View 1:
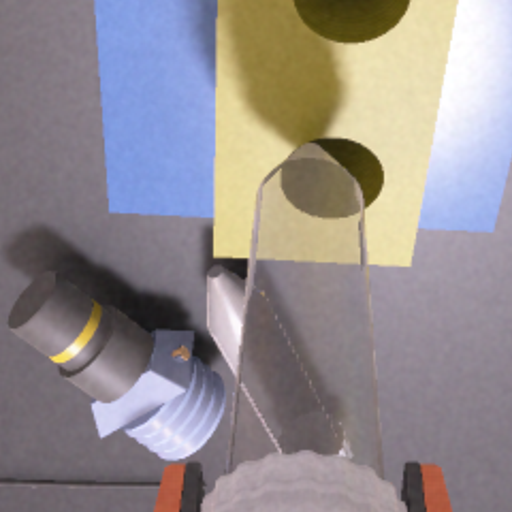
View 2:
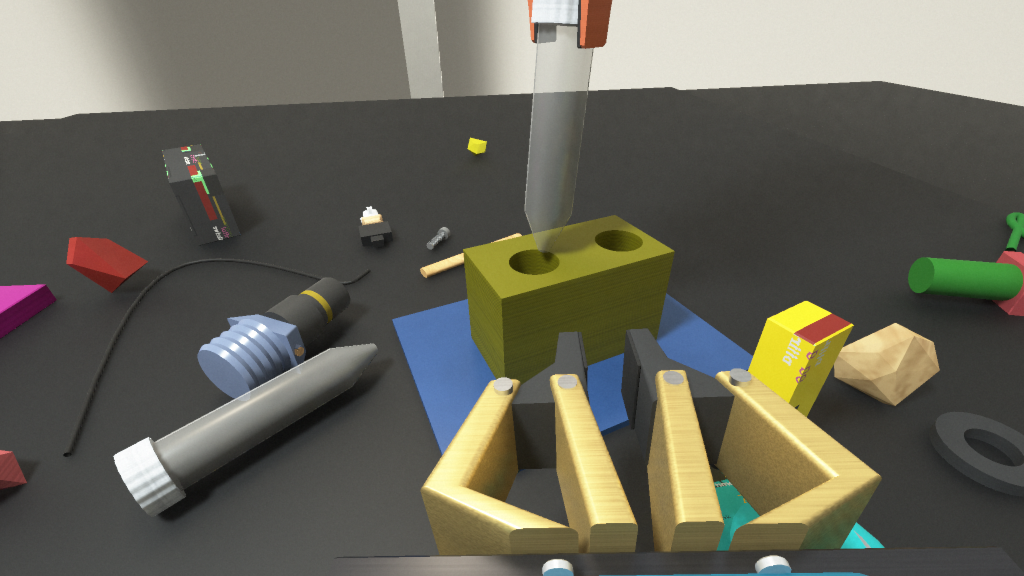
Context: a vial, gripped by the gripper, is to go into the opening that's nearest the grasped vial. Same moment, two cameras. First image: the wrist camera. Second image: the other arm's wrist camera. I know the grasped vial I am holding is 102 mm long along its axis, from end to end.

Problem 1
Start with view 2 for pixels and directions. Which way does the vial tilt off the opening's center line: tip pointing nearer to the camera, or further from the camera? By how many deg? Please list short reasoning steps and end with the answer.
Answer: Tip at (543, 250)
50 mm back along its center line: (555, 140)
If it were straight, that would be at (546, 142)
The difference has a component of 2.2 px further from the camera
At about 0.65 px/mm, that's 2.2 / 0.65 = 3.4 mm
Its back end leans asin(3.4 / 50) = 4° that way, so its tip points nearer to the camera
=> 4° nearer
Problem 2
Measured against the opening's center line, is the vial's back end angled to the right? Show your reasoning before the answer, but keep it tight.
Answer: Tip at (543, 250)
50 mm back along its center line: (555, 140)
If it were straight, that would be at (546, 142)
The difference has a component of 9.5 px to the right
At about 2.43 px/mm, that's 9.5 / 2.43 = 3.9 mm
Its back end leans asin(3.9 / 50) = 4° that way, so its tip points to the left
=> Yes
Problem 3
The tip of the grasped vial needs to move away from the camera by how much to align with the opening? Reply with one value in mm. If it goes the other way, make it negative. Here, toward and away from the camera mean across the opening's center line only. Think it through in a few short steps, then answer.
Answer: View 2: tip at (543, 250), opening at (534, 261)
View 1: tip at (310, 153), opening at (332, 179)
Let g be the gap along the axis, d the offset away from view 2's camera, and s the offset to the right in view 2
s ≈ 4.5 mm
In view 2 it looks 5.4 mm out along the axis: 0.87 g + 0.5 d - 0.01 s = 5.4
In view 1 it looks -4.5 mm across the axis (right is positive): -0.82 d + 0.57 s = -4.5
Solving: g = 1.3 mm, d = 8.6 mm
=> -8.6
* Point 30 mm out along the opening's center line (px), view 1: (336, 275)
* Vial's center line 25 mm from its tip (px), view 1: (309, 220)
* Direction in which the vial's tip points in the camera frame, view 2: [-0.06, 0.87, 0.49]
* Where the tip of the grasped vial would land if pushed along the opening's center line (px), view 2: (543, 252)
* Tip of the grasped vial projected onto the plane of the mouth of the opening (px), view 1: (310, 149)
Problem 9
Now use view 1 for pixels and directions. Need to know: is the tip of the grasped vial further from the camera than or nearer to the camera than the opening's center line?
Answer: Nearer
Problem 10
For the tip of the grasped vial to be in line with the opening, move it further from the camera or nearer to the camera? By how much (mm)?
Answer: 8.5 mm further
